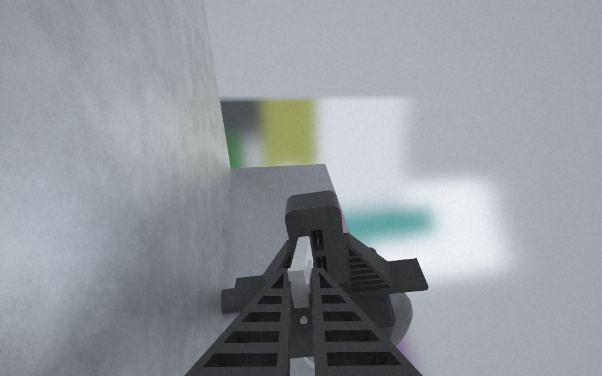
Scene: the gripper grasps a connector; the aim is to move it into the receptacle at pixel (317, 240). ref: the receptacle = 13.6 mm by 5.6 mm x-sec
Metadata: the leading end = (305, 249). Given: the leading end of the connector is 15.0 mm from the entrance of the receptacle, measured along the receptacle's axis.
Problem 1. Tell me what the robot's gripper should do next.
Tilt the connector's tail end 5° to the right and 14° away from the viewer, pivoting on its leading end. Shift the connector 6.0 mm to the right and 7.1 mm away from the viewer. Then guide it straight in.

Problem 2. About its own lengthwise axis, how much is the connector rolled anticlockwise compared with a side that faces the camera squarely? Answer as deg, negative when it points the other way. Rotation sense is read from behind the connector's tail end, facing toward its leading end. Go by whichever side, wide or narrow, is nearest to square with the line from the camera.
18

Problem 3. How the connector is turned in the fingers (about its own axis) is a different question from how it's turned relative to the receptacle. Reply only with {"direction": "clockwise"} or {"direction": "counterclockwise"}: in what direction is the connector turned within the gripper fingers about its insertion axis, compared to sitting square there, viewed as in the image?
{"direction": "counterclockwise"}
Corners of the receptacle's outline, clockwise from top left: (310, 230), (321, 229), (324, 249), (314, 251)
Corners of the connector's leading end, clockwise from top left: (298, 236), (309, 235), (313, 261), (302, 262)
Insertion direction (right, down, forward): [0.01, -0.45, 0.89]
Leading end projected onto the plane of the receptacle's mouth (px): (305, 229)
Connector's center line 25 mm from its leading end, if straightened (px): (306, 294)
